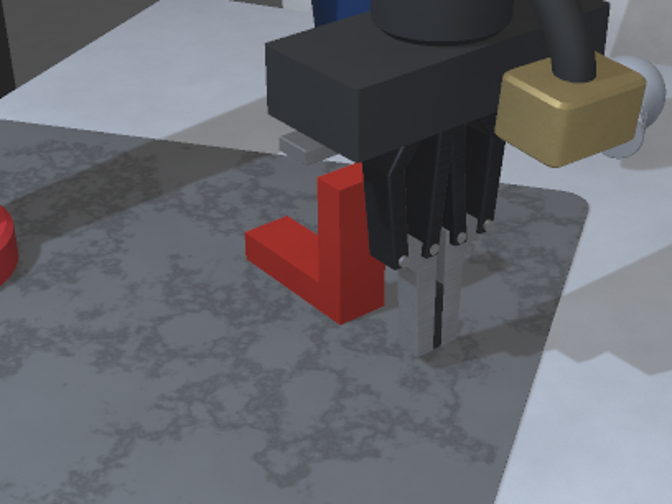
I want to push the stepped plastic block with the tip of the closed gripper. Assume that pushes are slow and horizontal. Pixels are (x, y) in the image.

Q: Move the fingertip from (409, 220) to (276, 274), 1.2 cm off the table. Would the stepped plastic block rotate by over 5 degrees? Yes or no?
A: Yes

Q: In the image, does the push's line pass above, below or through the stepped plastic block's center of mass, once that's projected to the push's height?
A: Above it

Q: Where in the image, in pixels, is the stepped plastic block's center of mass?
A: (328, 252)

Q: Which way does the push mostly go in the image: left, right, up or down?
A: left
